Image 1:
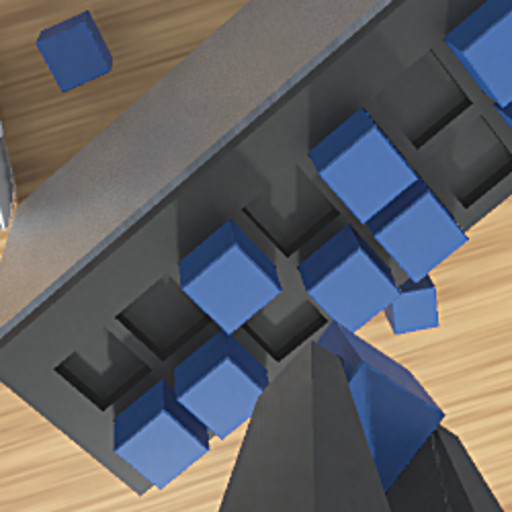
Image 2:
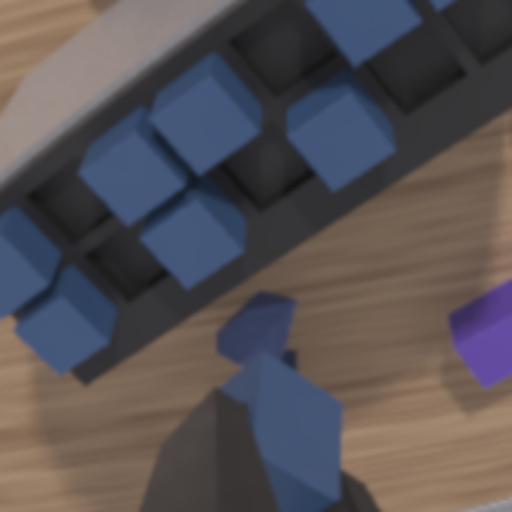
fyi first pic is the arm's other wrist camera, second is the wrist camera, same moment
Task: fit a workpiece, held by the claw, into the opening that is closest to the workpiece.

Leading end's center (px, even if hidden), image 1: (342, 383)
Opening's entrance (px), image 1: (291, 211)
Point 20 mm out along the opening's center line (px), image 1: (302, 240)
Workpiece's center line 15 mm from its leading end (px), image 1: (362, 416)
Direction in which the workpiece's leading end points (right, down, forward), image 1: [-0.23, -0.29, 0.93]
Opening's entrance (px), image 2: (266, 167)
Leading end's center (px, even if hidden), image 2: (270, 402)
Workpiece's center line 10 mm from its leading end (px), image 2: (265, 446)
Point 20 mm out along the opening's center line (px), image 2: (264, 205)
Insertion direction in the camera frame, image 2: [0.03, -0.57, 0.82]
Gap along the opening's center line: 90.2 mm
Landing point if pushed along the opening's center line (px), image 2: (277, 171)
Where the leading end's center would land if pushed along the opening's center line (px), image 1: (280, 209)
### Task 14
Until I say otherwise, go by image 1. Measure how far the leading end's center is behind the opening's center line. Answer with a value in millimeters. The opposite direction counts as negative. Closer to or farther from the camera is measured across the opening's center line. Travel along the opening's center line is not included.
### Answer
-1.6
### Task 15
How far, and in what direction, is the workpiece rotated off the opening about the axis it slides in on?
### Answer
12 degrees counterclockwise
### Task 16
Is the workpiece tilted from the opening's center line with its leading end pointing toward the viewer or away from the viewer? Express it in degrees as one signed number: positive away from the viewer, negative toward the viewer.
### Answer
7
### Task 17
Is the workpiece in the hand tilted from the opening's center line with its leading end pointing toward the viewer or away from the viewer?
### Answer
Away
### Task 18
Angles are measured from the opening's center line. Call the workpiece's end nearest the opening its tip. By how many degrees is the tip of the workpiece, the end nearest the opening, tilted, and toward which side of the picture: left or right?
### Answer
5° to the left
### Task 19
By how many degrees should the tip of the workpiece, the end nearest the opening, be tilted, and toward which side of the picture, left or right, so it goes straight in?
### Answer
5° to the right
